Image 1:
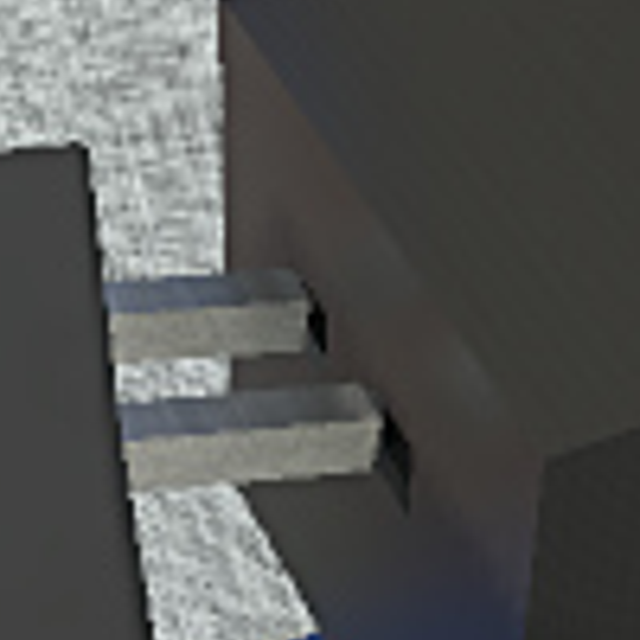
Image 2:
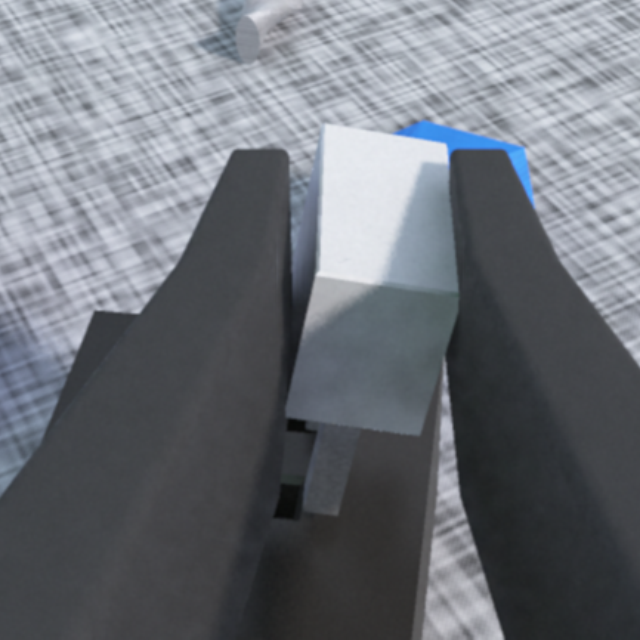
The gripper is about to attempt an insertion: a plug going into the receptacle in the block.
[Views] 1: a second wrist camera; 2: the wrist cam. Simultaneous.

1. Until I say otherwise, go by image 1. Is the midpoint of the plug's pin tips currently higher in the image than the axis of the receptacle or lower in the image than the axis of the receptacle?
Higher
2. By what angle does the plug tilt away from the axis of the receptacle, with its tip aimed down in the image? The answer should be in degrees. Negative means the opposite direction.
12
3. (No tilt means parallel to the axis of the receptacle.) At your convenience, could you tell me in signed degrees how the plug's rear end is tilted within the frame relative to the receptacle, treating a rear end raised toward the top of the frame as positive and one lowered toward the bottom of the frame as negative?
+12°
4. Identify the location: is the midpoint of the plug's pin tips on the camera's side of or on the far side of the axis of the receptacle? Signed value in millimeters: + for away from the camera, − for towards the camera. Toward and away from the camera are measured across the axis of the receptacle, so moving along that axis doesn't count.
-4.8
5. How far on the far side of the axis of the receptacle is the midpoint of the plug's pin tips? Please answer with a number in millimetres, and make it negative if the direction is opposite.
-4.8
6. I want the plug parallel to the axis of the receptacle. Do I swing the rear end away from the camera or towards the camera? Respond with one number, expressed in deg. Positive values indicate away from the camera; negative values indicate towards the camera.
4
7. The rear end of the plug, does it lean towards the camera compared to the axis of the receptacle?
Yes
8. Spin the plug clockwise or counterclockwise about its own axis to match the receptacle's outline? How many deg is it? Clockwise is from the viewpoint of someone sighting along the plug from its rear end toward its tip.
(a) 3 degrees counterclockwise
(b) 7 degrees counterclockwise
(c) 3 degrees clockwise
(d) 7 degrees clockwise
d
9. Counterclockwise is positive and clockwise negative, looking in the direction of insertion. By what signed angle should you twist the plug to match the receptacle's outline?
-7°
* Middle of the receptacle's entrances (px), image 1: x=347, y=383
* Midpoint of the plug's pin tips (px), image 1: x=329, y=365
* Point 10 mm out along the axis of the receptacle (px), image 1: x=195, y=431
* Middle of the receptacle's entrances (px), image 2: x=285, y=452
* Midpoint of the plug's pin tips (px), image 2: x=321, y=458
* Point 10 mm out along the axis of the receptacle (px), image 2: x=281, y=391
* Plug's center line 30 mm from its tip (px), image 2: x=377, y=240
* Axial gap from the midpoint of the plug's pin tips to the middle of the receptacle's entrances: 2.2 mm
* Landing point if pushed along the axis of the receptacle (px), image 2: x=322, y=472
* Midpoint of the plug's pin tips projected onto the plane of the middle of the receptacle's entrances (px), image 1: x=364, y=355
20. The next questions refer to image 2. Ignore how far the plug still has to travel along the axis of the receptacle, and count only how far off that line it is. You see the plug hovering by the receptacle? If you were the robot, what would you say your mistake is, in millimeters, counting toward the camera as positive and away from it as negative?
+3.0 mm
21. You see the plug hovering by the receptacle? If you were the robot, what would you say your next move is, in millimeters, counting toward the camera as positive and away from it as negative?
-3.0 mm
